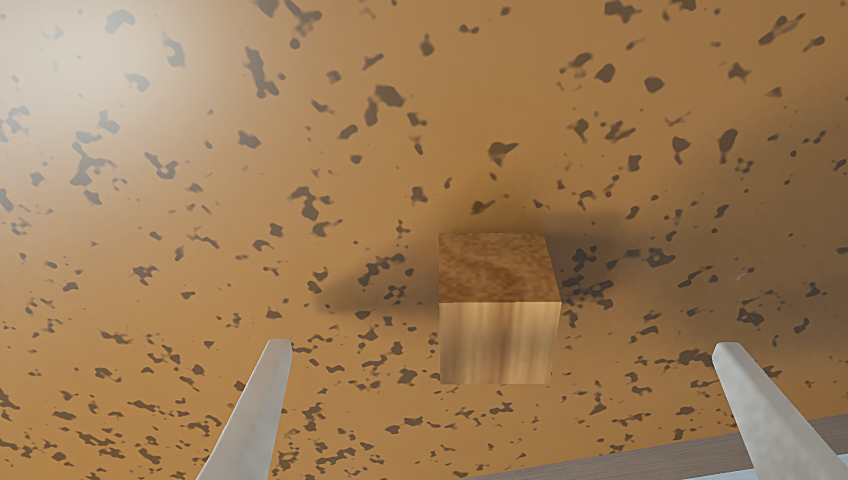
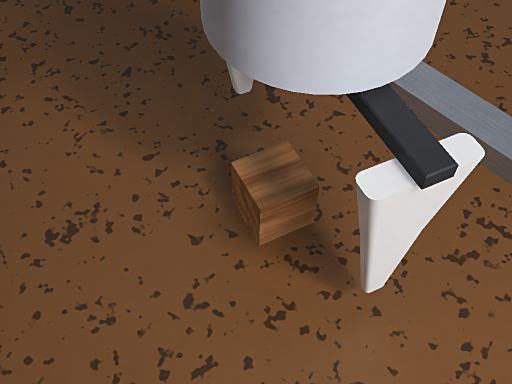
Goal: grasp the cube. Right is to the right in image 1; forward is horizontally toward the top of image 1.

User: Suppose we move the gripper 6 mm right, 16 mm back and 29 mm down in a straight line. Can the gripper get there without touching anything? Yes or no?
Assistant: No
